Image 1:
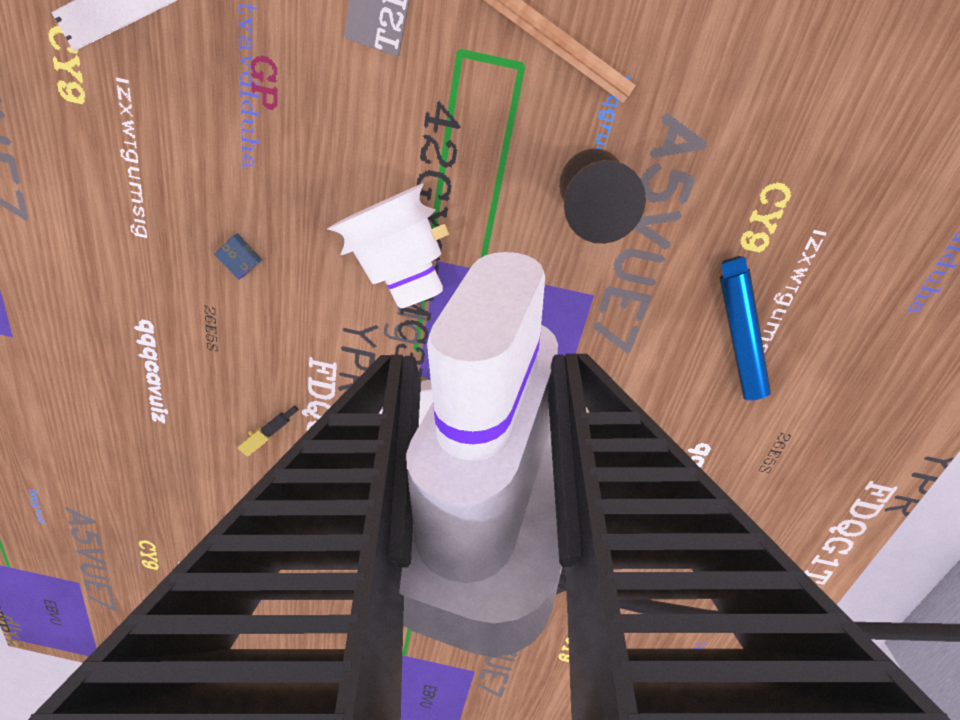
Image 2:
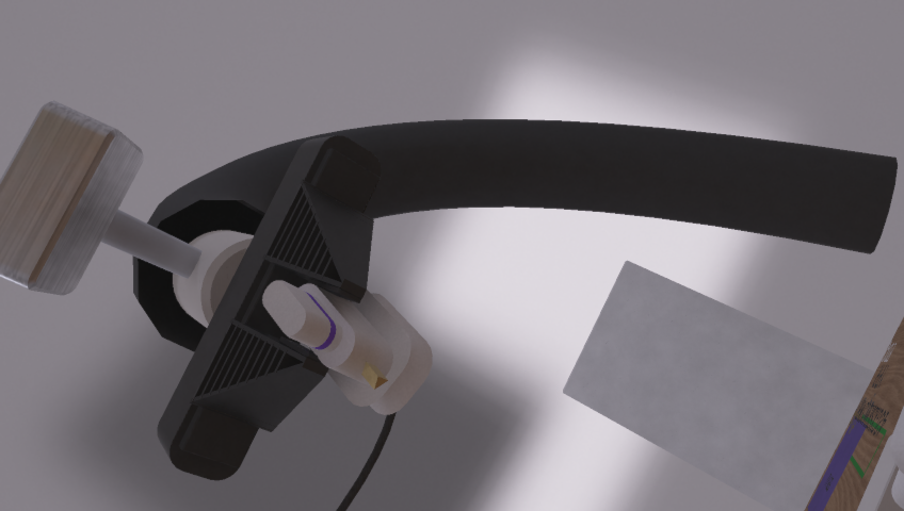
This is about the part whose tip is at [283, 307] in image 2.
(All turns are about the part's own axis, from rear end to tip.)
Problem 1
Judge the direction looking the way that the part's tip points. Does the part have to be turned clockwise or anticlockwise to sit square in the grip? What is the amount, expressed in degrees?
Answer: Clockwise, 19 deg

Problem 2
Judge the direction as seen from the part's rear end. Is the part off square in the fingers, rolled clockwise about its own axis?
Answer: No
